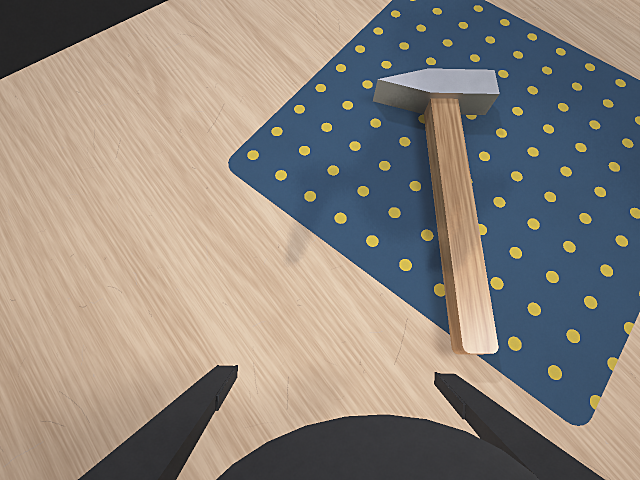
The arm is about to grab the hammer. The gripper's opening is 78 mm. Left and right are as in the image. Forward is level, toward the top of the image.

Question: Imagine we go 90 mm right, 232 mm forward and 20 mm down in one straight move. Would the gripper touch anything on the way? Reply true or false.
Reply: false
